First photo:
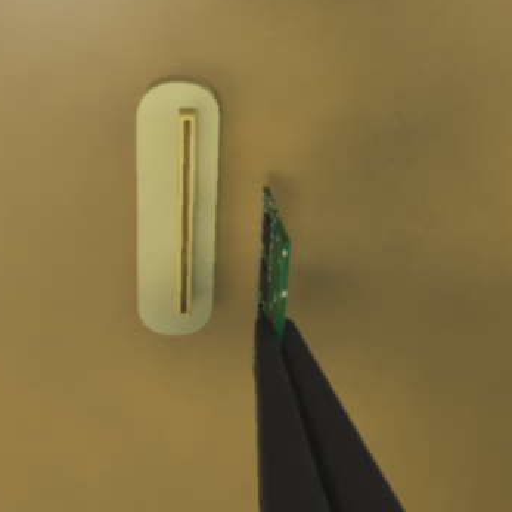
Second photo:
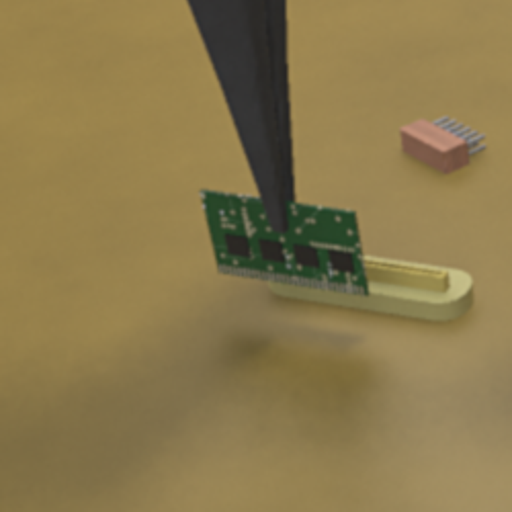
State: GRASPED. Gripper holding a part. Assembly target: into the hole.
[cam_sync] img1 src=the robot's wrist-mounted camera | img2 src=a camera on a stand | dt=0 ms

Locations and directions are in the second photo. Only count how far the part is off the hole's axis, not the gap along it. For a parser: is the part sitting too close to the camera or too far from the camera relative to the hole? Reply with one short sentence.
It is too close to the camera.

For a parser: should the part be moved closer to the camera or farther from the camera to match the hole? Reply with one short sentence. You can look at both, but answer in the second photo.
It should be moved farther from the camera.

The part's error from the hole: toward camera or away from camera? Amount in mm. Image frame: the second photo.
Toward camera, 9 mm.

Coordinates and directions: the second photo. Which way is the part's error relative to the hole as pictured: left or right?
Left

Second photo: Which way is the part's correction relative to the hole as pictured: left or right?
Right
